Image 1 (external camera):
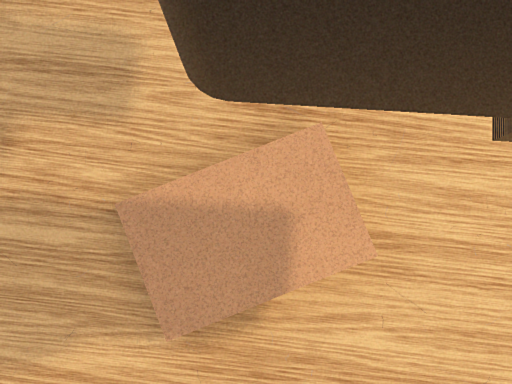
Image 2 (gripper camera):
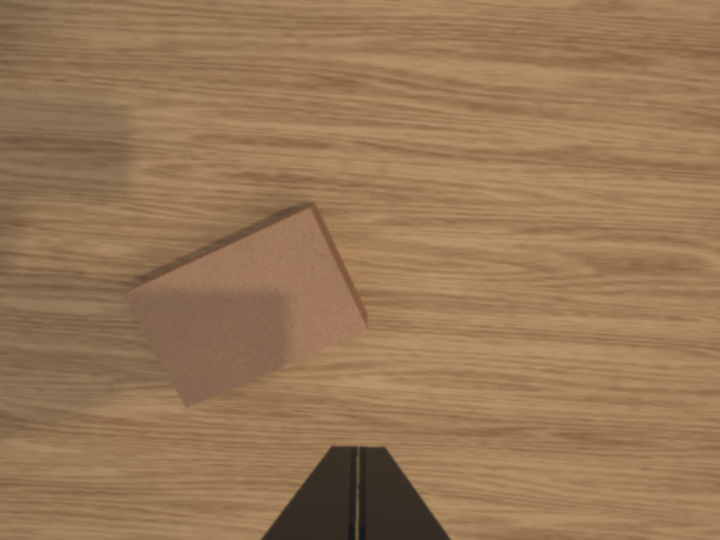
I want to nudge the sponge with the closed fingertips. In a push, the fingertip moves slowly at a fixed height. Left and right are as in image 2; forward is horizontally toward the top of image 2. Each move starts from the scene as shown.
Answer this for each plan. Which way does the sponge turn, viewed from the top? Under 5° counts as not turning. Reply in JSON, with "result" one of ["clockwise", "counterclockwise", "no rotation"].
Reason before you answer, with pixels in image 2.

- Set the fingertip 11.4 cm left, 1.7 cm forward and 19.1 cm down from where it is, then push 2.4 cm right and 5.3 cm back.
Center of mass: (251, 304)
Path: (152, 243) to (202, 334)
Looking along the push, its line passes 3.6 cm right of the center of mass.
Pushing on the right turns it counterclockwise.
Answer: {"result": "counterclockwise"}

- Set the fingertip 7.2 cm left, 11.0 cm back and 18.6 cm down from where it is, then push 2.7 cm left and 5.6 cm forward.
Center of mass: (251, 304)
Path: (238, 458) to (186, 368)
Looking along the push, its line passes 5.2 cm left of the center of mass.
Pushing on the left turns it clockwise.
Answer: {"result": "clockwise"}

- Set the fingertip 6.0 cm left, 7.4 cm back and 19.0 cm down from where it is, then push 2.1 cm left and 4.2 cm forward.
Center of mass: (251, 304)
Path: (257, 397) to (218, 328)
Looking along the push, its line passes 2.6 cm left of the center of mass.
Pushing on the left turns it clockwise.
Answer: {"result": "clockwise"}

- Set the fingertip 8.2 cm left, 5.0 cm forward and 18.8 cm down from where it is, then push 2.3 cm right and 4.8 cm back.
Center of mass: (251, 304)
Path: (207, 182) to (253, 270)
Looking along the push, its line passes 0.8 cm left of the center of mass.
Pushing on the left turns it clockwise.
Answer: {"result": "clockwise"}

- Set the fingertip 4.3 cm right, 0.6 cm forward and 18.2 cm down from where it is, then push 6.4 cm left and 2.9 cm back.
Center of mass: (251, 304)
Path: (441, 266) to (322, 318)
Looking along the push, its line passes 2.4 cm left of the center of mass.
Pushing on the left turns it clockwise.
Answer: {"result": "clockwise"}

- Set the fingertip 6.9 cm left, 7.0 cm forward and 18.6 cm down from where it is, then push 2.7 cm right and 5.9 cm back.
Center of mass: (251, 304)
Path: (228, 144) to (283, 256)
Looking along the push, its line passes 2.6 cm left of the center of mass.
Pushing on the left turns it clockwise.
Answer: {"result": "clockwise"}
